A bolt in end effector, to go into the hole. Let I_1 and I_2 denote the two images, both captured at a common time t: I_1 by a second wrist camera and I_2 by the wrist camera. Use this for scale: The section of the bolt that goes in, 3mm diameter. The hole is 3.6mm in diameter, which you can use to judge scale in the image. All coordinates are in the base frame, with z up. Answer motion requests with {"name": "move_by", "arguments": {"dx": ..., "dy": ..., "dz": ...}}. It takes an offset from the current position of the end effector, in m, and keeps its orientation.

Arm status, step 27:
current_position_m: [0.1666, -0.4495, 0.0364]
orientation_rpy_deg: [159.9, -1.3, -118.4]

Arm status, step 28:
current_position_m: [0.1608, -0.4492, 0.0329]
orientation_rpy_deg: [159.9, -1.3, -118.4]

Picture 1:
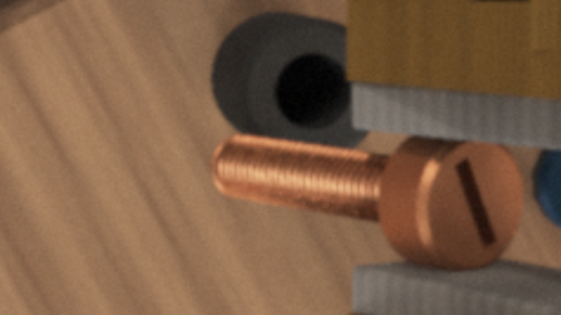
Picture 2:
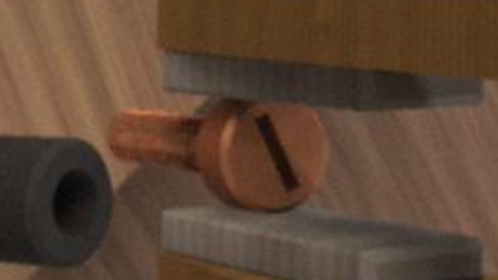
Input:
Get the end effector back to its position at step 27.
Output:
{"name": "move_by", "arguments": {"dx": 0.0058, "dy": -0.0003, "dz": 0.0035}}
